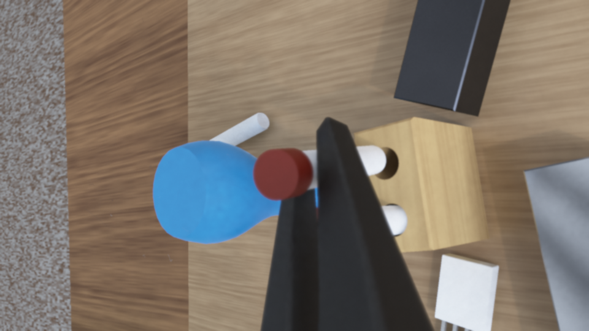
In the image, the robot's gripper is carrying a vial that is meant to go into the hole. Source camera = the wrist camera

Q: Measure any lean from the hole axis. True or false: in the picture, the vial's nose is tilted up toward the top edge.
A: True

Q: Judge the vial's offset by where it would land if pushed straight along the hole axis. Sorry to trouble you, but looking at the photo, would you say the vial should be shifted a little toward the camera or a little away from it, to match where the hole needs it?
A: toward

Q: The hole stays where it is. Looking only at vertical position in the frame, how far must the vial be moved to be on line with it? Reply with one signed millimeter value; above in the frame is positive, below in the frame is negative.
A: -1.1 mm

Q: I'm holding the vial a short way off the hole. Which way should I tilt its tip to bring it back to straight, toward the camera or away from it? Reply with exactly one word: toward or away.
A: toward

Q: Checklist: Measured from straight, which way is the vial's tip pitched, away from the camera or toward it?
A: The tip is pitched 15° away from the camera.
